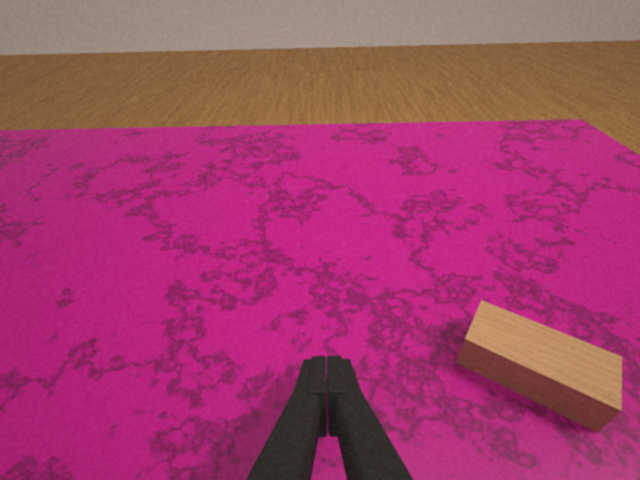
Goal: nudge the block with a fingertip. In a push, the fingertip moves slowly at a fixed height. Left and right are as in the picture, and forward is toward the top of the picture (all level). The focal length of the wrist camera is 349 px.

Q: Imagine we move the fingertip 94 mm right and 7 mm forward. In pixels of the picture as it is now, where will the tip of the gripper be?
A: (532, 357)

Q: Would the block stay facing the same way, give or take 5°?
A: No
